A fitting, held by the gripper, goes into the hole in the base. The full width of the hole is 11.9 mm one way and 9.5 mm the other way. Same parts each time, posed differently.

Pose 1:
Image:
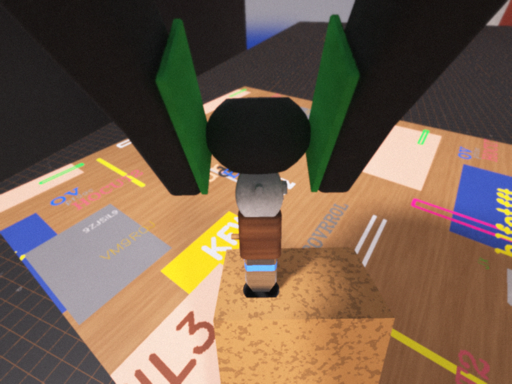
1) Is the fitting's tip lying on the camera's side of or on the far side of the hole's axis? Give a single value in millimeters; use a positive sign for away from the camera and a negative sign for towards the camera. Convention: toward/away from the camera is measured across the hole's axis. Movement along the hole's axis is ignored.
0.0

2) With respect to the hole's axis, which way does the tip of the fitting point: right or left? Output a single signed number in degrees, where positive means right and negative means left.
0

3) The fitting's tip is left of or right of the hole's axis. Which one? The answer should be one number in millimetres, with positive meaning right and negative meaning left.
0.0
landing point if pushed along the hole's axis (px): (261, 288)
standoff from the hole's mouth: 0.5 mm

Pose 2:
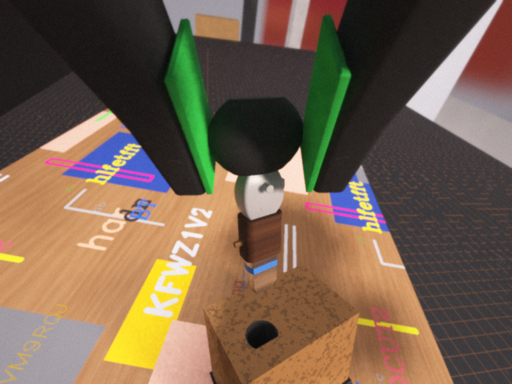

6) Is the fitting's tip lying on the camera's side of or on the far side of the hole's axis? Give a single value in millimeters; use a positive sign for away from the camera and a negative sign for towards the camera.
-0.2

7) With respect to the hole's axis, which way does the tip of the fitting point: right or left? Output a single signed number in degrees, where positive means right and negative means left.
0

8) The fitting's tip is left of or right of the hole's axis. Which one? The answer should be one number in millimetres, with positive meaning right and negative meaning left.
0.1
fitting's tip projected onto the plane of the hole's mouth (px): (262, 334)
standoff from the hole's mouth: 23.9 mm

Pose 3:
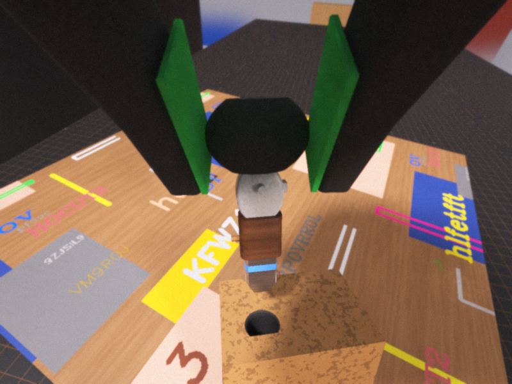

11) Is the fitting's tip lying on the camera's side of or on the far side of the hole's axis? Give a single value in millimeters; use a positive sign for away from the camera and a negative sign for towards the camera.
3.3

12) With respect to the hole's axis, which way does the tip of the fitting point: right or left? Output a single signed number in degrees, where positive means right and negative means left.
2

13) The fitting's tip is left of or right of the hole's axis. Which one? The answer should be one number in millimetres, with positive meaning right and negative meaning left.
-0.7
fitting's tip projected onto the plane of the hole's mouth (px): (260, 316)
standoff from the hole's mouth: 14.6 mm

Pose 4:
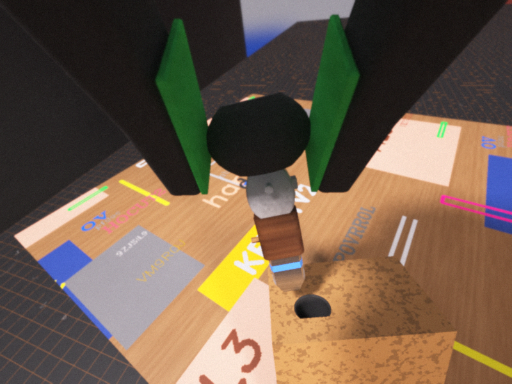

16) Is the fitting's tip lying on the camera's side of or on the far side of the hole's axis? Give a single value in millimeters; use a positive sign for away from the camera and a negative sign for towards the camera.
1.0

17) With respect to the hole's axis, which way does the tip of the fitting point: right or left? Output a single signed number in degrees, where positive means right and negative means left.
6

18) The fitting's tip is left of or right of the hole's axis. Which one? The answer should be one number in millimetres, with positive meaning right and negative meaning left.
-7.0
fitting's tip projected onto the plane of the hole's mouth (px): (292, 305)
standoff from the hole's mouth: 8.8 mm

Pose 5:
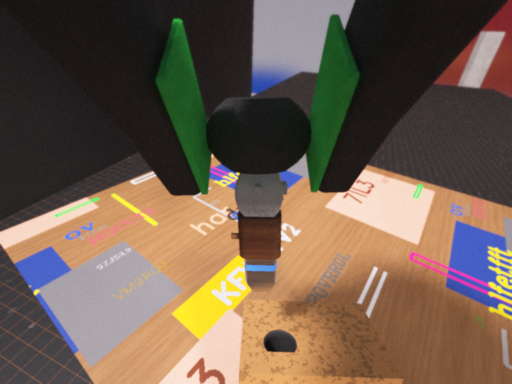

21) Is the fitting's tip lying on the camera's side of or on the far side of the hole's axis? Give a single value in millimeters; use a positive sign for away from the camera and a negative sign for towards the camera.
-2.5

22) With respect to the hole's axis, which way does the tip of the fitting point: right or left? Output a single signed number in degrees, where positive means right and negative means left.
3

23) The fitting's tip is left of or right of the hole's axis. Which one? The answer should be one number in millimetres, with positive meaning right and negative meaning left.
-8.4
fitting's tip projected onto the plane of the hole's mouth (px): (258, 345)
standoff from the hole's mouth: 25.8 mm

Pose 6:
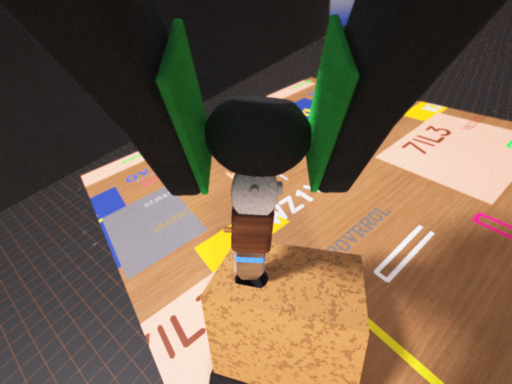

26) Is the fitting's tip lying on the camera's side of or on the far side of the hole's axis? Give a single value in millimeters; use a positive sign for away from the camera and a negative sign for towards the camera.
-1.3

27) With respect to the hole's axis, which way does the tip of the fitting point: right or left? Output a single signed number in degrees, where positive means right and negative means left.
-6

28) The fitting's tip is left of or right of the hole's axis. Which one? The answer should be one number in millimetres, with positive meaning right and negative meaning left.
-1.0
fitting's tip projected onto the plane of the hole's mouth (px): (249, 280)
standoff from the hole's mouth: 2.5 mm

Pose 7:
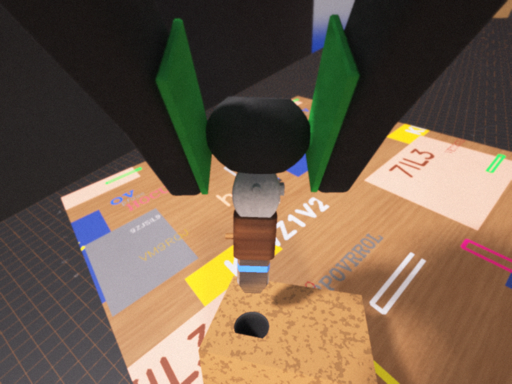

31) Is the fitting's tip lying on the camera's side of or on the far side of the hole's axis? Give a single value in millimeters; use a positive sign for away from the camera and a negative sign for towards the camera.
2.3

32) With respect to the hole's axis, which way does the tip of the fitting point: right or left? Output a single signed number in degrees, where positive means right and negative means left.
-3

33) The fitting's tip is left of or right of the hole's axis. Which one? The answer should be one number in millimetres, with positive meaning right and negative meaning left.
0.8
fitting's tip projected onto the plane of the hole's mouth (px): (253, 320)
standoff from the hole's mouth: 15.2 mm
